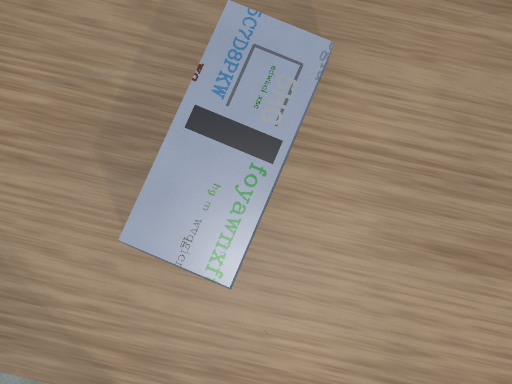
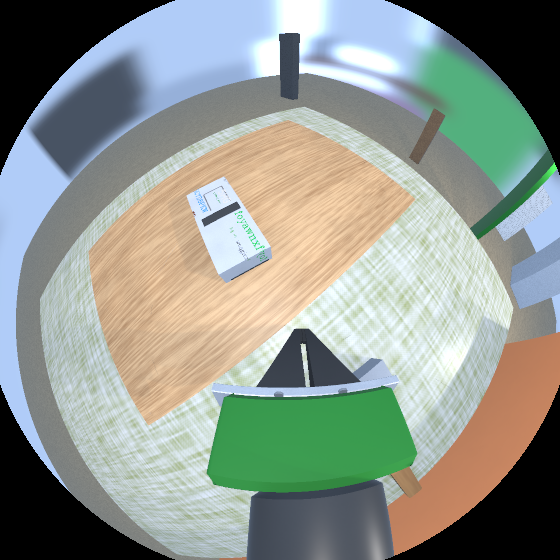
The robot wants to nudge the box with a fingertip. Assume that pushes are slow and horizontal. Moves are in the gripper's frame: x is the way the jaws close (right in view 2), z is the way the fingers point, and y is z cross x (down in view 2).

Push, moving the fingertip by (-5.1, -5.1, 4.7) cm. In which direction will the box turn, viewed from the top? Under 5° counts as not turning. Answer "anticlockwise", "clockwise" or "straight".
straight

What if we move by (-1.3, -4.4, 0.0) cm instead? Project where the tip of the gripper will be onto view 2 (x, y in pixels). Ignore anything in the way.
(285, 281)

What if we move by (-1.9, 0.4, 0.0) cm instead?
(278, 334)
